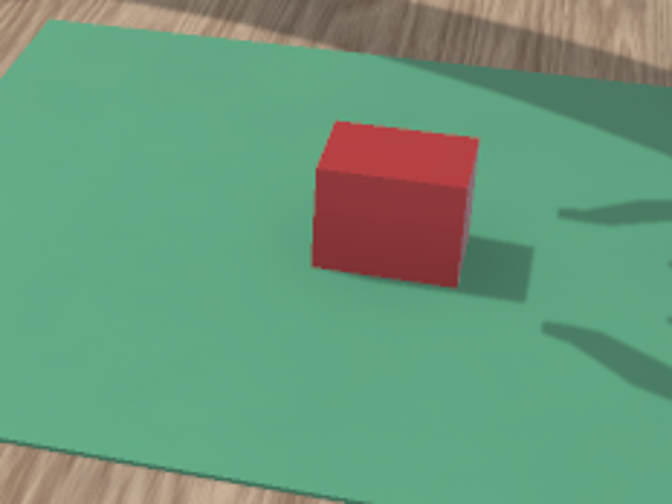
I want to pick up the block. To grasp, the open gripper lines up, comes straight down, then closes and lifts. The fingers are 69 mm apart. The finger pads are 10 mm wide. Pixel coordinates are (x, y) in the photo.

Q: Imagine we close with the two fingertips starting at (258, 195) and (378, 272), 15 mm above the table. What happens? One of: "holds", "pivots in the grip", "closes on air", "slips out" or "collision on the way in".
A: slips out
